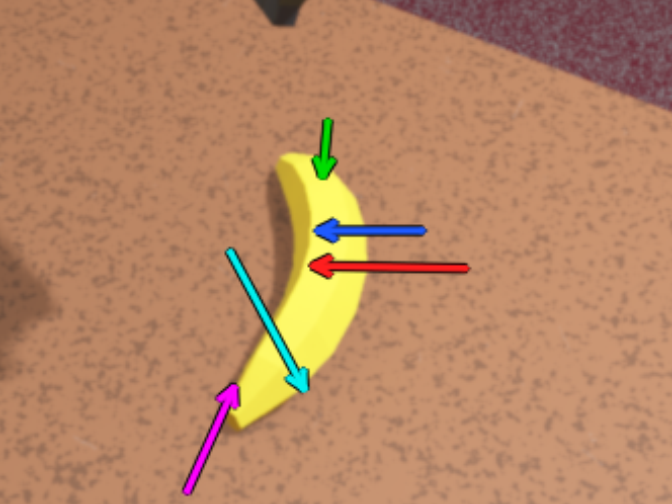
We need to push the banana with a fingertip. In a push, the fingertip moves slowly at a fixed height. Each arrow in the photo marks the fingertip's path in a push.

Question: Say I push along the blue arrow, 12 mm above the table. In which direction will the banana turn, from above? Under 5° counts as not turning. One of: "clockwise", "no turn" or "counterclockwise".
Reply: counterclockwise
